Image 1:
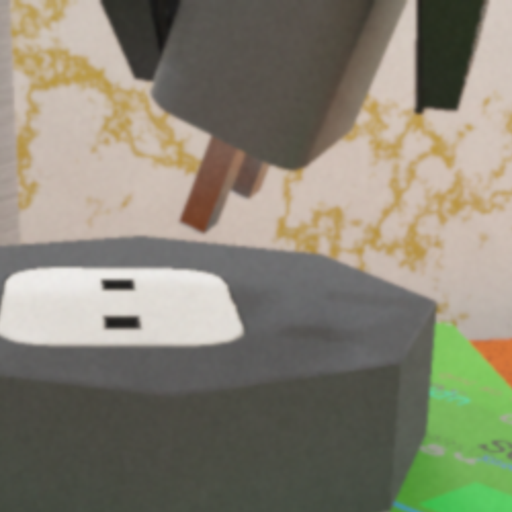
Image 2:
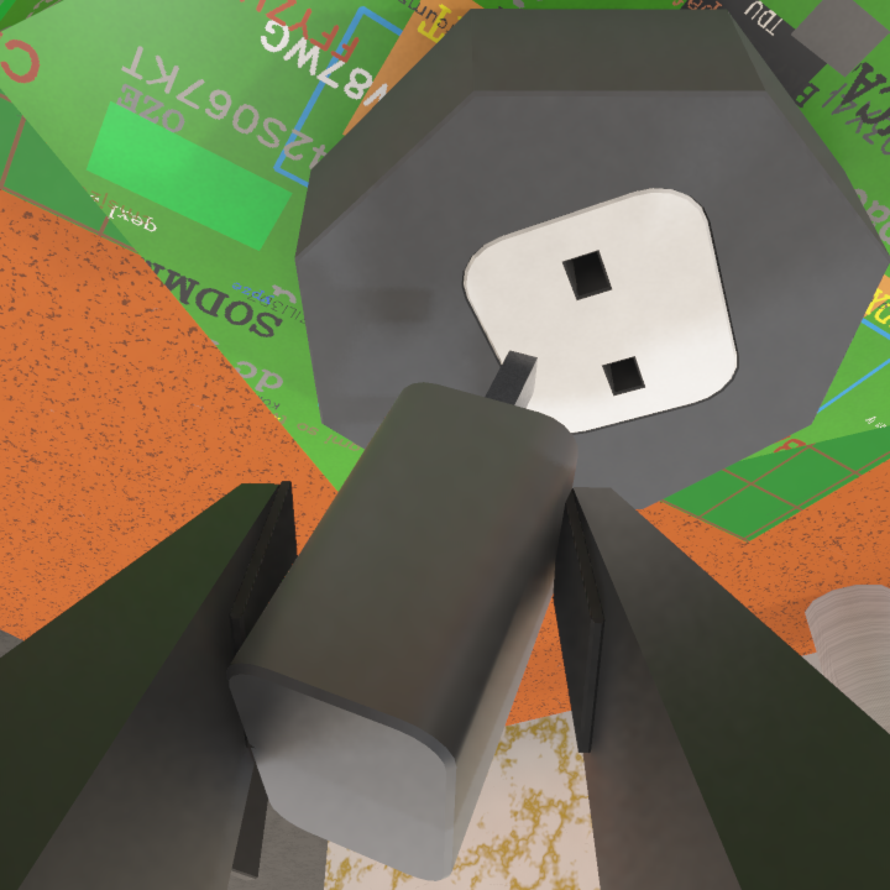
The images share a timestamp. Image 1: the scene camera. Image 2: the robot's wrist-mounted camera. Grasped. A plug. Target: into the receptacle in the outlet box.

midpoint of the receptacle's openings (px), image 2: (606, 329)
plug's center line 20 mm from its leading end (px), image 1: (269, 84)
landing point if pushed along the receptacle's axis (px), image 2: (512, 355)
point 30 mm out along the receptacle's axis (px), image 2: (634, 485)

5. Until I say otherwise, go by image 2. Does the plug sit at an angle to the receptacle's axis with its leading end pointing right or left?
right

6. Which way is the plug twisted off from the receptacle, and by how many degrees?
Clockwise, 23°

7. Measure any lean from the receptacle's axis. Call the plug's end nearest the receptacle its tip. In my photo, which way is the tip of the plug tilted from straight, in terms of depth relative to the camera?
Away from the camera

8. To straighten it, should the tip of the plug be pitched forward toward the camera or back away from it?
The tip should be pitched forward toward the camera.
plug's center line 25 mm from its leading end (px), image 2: (456, 555)
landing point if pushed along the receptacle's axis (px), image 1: (219, 303)

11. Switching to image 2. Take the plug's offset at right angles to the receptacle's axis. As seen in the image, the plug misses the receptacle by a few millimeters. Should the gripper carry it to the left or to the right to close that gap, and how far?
To the right, 14.8 mm
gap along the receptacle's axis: 14.8 mm
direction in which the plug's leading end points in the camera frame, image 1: [-0.40, 0.79, 0.46]

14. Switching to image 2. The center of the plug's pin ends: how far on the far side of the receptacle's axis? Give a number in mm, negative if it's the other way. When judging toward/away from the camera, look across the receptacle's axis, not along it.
2.8

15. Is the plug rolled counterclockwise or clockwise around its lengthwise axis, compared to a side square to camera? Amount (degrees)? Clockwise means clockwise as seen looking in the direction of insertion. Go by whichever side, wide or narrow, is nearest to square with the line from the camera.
14° counterclockwise
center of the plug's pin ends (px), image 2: (517, 425)
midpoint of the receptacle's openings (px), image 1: (120, 302)
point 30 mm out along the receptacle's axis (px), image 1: (117, 99)
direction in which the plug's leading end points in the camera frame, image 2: [0.36, -0.67, 0.64]
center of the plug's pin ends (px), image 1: (220, 208)

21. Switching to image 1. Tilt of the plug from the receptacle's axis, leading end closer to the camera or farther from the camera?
farther
